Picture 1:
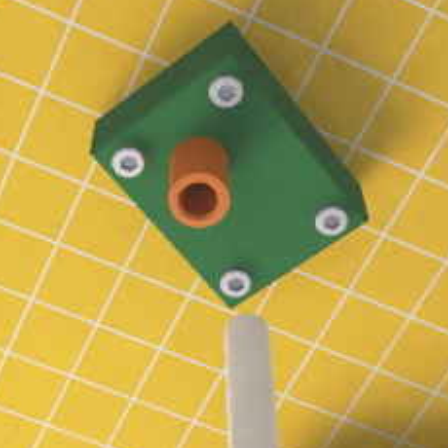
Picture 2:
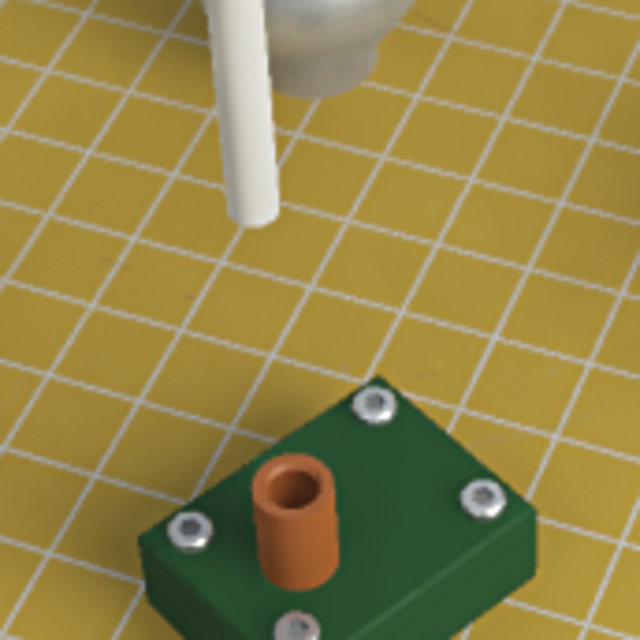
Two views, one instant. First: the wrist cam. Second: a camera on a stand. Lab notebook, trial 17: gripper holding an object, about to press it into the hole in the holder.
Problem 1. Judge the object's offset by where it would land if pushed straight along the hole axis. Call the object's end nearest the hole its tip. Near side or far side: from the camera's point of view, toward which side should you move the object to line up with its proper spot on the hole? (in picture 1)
Far side
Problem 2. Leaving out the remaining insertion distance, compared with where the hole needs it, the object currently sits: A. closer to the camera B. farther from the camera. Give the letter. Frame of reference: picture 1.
A
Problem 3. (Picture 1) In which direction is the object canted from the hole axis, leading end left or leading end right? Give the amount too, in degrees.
0°
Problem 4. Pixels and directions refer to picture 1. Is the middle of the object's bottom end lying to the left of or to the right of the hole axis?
right
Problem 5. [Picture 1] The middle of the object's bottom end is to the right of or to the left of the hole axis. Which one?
right
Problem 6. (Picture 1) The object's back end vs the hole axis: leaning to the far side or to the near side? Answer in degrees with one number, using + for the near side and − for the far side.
0
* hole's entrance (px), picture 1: (199, 200)
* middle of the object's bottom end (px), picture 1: (246, 331)
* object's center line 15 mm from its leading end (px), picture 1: (250, 391)
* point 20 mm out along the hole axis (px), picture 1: (199, 255)
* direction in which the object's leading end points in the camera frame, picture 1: [0.02, -0.52, 0.85]
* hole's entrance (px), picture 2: (292, 486)
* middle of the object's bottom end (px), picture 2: (253, 208)
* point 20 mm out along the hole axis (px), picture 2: (284, 389)
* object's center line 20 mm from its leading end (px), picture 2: (242, 91)
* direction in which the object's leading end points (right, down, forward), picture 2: [0.05, 0.68, 0.73]
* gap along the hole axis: 46.8 mm
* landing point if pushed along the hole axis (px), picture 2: (275, 446)
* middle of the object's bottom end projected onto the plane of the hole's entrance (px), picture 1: (238, 190)
